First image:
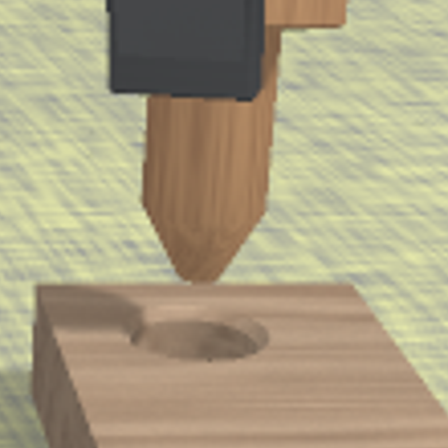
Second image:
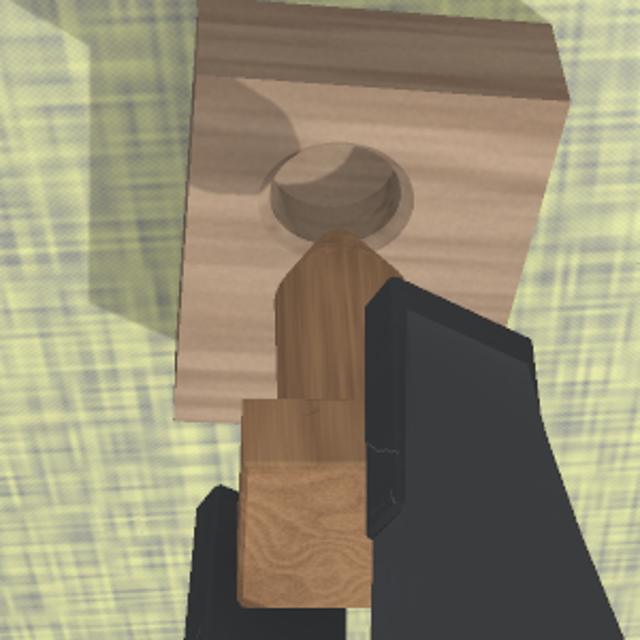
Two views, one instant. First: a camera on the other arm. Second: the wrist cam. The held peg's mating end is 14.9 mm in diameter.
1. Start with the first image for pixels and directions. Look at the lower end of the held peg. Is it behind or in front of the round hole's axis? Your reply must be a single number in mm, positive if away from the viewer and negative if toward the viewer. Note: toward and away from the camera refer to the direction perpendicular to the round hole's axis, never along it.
-0.1
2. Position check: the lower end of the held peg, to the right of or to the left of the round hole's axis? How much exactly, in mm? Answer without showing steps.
0.1 mm left
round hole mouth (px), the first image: (194,332)
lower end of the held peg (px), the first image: (198,275)
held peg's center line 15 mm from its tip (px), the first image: (207,155)
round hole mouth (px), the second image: (336,203)
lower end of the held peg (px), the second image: (338,246)
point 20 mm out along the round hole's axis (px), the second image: (345,325)
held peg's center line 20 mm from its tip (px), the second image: (347,375)
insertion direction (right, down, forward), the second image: [-0.06, -0.73, 0.68]
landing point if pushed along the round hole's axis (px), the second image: (334,204)
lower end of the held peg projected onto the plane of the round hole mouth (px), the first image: (193,332)
